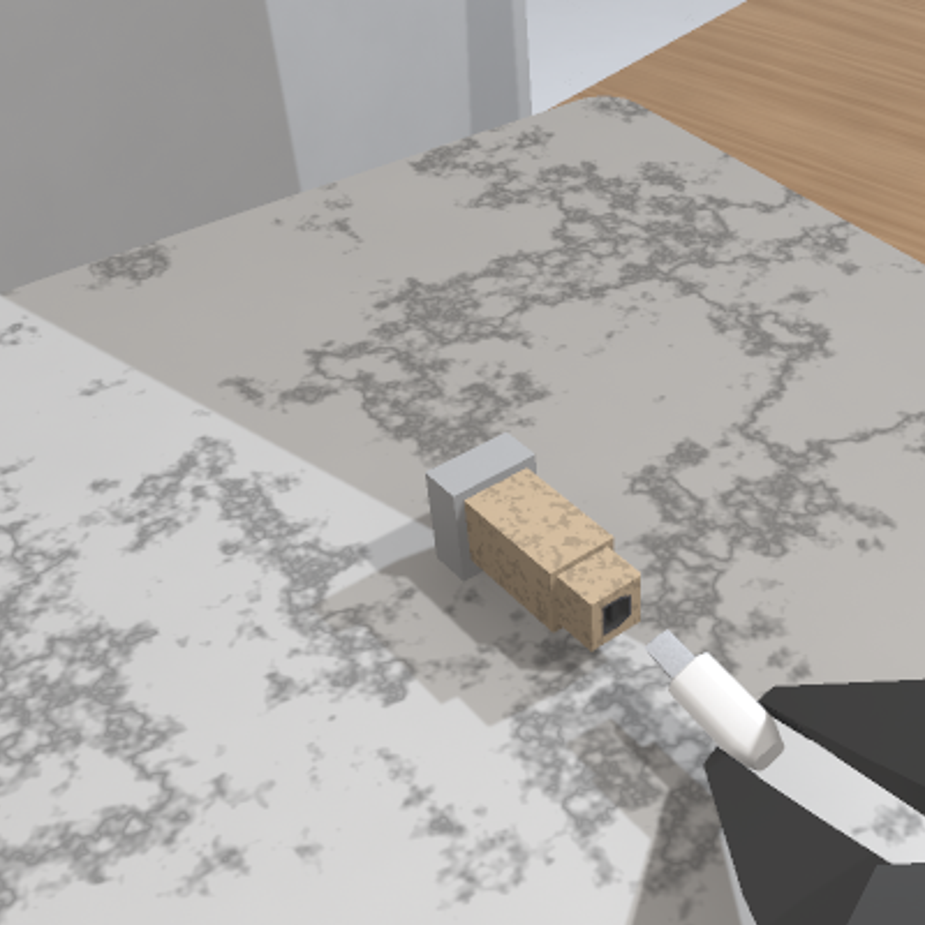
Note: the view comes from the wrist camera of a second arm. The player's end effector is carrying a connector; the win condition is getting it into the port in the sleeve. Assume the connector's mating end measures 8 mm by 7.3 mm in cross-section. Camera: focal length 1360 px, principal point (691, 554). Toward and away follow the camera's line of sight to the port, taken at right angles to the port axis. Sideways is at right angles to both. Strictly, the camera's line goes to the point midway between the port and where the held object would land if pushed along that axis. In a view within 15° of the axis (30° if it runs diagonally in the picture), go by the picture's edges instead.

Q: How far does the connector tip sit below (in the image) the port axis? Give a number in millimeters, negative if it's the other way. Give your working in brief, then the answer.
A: Tip at (660, 643), port at (616, 613)
Gap along the axis ≈ 15.3 mm
Pushed straight in, it lands at (619, 609)
Its miss has a component of 4.5 px toward the top of the picture
Scale that way ≈ 4.05 px/mm
Offset = 4.5 / 4.05 = 1.1 mm
So: -1.1
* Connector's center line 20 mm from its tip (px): (711, 696)
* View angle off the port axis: 57°
